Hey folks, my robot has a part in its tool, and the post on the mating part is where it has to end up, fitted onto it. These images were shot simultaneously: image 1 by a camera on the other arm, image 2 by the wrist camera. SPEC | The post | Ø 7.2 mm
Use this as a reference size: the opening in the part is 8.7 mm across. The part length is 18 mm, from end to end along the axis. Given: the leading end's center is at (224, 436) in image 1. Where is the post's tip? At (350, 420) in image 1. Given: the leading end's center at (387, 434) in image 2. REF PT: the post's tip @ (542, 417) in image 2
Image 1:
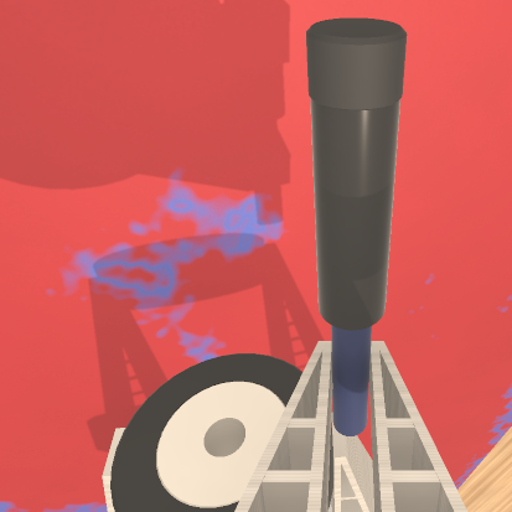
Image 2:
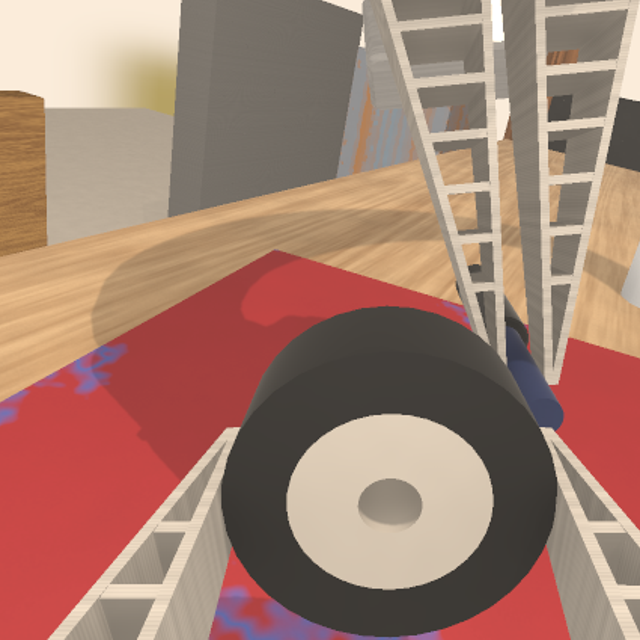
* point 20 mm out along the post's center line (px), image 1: (349, 470)
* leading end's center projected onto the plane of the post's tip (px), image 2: (387, 421)
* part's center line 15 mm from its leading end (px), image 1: (235, 473)
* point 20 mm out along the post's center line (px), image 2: (581, 493)
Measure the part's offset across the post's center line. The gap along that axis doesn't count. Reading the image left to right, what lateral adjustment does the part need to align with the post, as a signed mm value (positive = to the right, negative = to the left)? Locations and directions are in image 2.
+26 mm
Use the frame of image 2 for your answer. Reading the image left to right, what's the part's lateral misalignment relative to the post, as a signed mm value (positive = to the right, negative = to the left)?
-26 mm
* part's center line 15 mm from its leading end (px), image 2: (389, 493)
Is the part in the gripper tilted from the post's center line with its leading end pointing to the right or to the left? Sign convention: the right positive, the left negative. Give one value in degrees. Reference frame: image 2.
-1
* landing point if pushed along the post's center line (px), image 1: (222, 425)
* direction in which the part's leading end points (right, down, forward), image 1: [-0.01, -0.83, -0.55]
